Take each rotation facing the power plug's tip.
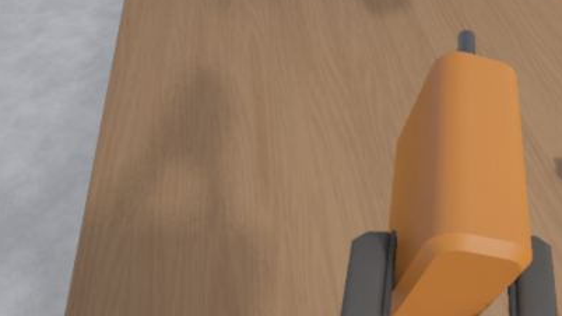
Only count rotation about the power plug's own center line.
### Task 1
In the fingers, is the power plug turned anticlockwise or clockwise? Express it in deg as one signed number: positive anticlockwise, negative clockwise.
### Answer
19
